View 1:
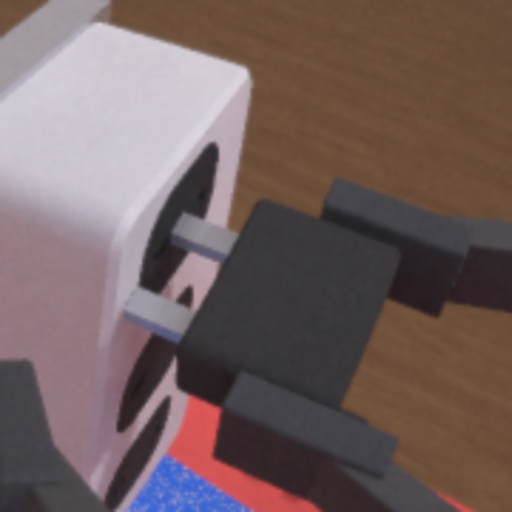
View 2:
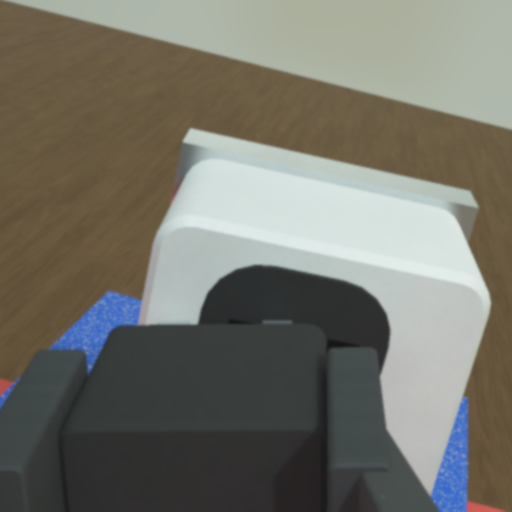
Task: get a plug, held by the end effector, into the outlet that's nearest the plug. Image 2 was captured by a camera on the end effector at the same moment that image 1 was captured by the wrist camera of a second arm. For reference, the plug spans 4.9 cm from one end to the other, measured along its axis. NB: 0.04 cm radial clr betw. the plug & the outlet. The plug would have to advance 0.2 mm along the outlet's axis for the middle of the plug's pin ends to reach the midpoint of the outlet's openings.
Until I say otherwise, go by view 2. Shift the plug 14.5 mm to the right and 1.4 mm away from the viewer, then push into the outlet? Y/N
No. Twist the plug 13° clockwise, as seen from its rear end. Then make that move, and guide it straight in.
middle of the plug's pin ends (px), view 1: [153, 264]
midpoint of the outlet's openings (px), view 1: [180, 226]
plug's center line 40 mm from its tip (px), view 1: [325, 333]
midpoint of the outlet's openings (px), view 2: [292, 341]
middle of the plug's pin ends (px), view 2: [227, 328]
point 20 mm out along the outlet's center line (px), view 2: [289, 393]
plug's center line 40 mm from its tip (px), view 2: [201, 443]
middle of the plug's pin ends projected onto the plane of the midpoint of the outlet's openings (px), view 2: [227, 327]
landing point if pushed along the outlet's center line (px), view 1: [152, 263]
